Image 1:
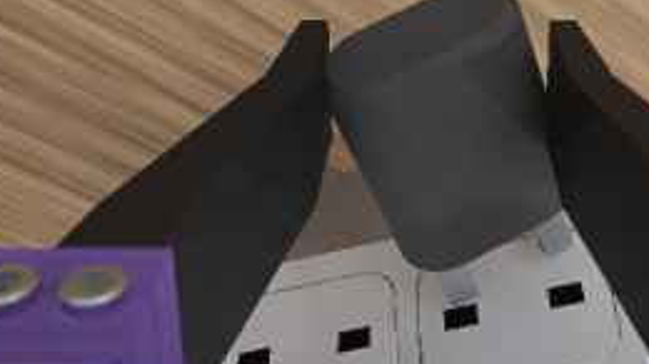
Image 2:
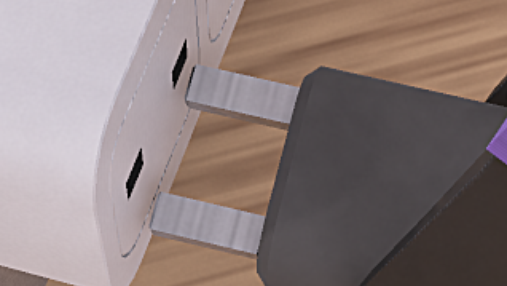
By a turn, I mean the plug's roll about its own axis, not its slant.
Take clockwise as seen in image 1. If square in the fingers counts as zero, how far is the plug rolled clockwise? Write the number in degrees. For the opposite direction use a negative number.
-20.7
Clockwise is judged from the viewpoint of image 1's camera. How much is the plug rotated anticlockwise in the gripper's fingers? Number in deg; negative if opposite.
20.7
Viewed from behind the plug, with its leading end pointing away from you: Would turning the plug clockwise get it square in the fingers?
yes
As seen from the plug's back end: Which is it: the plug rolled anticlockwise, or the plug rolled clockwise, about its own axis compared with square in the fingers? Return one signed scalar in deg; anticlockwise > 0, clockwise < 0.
20.7
